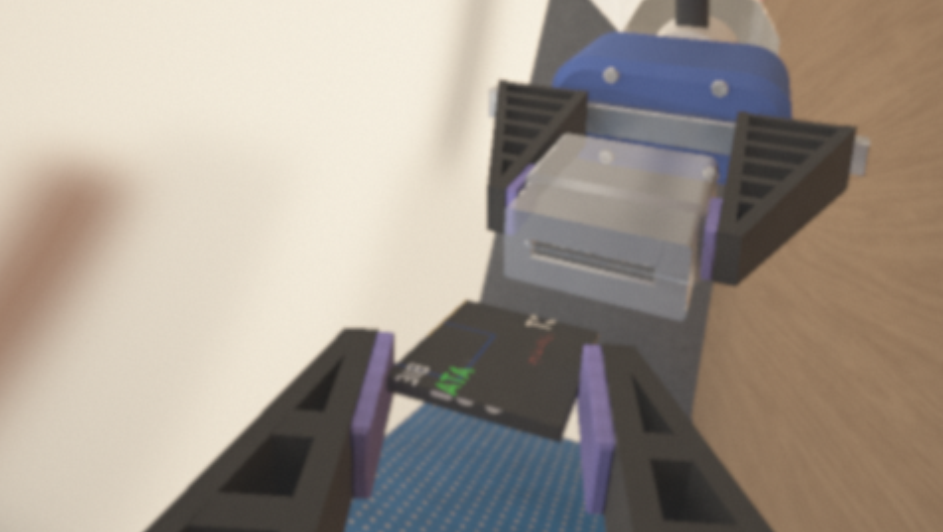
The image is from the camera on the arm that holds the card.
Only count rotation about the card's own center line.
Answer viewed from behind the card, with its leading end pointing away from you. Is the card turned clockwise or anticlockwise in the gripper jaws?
clockwise
